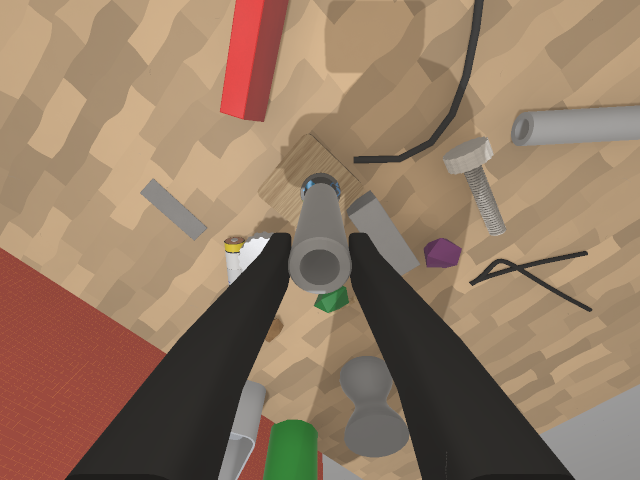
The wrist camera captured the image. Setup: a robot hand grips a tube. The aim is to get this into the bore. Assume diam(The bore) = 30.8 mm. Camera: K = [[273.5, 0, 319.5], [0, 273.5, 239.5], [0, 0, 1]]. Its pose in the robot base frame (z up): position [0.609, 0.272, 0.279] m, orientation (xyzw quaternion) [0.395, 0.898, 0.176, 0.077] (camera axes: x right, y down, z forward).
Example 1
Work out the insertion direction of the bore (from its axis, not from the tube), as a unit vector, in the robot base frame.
[0.00, 0.00, -1.00]
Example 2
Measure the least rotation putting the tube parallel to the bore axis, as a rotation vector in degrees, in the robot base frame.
[0, 0, 0]
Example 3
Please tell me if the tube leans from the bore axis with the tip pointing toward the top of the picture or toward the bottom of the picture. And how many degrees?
0.0°
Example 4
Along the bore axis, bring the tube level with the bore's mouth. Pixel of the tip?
(320, 194)
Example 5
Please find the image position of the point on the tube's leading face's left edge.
(304, 199)
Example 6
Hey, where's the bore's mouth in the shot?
(320, 193)
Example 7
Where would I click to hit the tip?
(320, 199)
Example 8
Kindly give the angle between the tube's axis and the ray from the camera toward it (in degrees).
13.7°
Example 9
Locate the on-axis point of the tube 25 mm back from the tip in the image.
(320, 207)
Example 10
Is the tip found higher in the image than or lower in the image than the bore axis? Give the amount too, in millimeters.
Lower, 1 mm
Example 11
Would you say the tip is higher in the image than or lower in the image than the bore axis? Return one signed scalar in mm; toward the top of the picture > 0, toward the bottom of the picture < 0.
-1
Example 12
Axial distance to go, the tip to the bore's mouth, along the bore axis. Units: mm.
Can't tell exactly from nearly end-on: about 0 to 24 mm. A look from the side would settle it.
